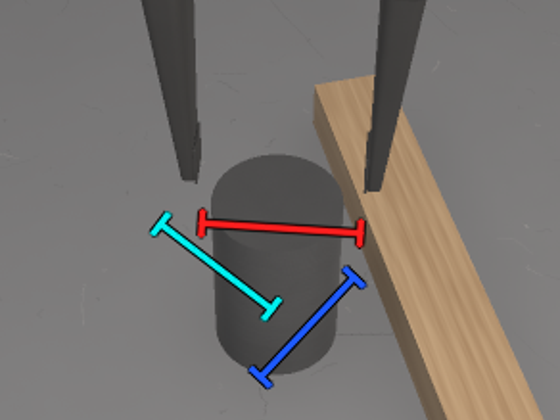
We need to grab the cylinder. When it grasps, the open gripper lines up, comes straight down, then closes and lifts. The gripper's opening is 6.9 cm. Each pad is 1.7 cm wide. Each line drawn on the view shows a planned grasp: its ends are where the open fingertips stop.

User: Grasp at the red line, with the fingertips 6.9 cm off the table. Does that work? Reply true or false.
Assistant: true
